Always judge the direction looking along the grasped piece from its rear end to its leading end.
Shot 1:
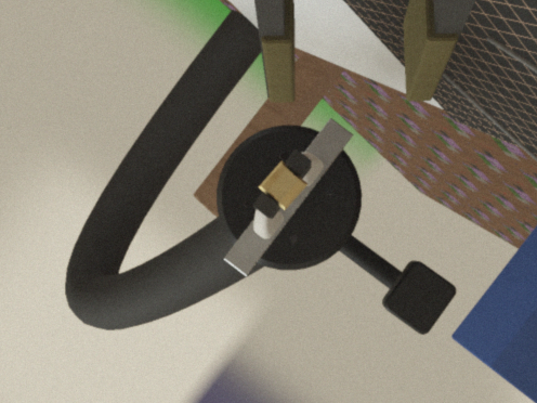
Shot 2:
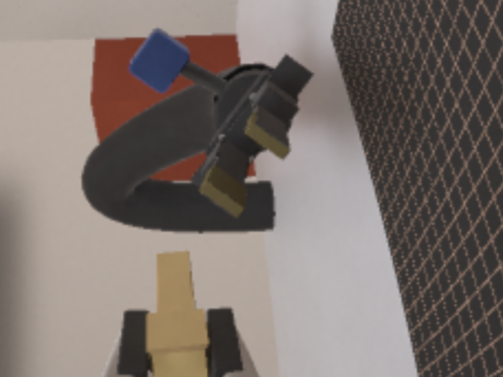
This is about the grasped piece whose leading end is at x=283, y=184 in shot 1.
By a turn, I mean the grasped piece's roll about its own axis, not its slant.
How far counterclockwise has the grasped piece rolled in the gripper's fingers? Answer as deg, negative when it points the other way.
4
